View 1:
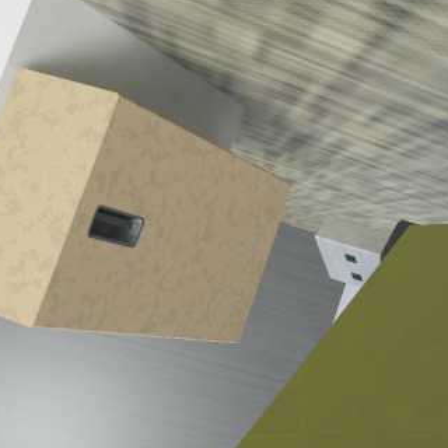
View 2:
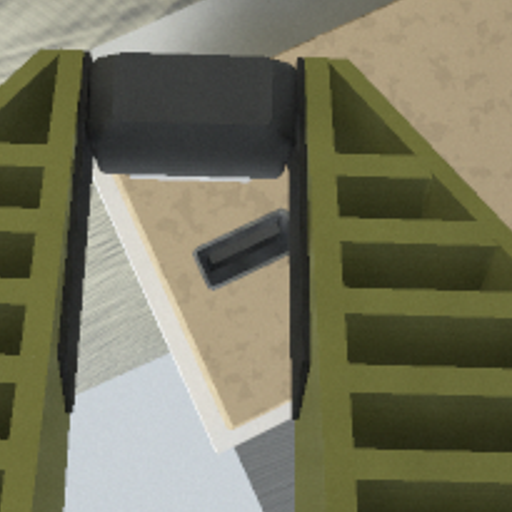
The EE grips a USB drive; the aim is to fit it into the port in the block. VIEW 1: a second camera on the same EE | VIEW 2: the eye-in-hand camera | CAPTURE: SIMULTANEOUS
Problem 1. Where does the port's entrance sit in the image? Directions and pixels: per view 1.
(117, 227)

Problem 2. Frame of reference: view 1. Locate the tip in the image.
(328, 246)

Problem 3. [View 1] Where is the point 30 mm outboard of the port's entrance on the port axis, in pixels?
(263, 273)

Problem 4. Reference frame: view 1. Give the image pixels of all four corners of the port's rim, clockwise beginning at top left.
(98, 207), (143, 220), (133, 245), (88, 234)

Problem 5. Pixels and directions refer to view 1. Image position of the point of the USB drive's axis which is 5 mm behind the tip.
(356, 255)

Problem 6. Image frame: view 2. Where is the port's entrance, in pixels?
(247, 248)

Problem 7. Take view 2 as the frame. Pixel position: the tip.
(191, 158)

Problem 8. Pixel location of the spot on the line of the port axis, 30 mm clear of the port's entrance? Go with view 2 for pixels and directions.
(259, 218)

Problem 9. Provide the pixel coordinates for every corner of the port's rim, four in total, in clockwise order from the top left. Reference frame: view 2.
(195, 252), (283, 210), (299, 245), (211, 287)

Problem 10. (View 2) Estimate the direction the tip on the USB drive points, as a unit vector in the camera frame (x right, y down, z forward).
[-0.03, 0.29, 0.96]

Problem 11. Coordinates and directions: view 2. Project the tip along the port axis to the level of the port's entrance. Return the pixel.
(189, 213)

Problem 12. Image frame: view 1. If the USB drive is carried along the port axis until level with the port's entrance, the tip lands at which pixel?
(113, 182)

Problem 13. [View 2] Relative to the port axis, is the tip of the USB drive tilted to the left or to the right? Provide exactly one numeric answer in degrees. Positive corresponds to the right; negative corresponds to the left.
0.0

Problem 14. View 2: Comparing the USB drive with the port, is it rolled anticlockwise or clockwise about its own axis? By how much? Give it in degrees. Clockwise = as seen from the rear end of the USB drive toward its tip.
26.7° clockwise

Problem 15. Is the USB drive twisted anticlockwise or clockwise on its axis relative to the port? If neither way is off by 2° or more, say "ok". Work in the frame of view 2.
Clockwise

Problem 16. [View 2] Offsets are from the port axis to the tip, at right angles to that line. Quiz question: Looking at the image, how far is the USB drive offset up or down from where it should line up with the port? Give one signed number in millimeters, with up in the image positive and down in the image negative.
+4.5 mm

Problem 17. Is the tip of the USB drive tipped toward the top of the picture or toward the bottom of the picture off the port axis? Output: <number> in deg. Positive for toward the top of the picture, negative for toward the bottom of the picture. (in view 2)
0.0
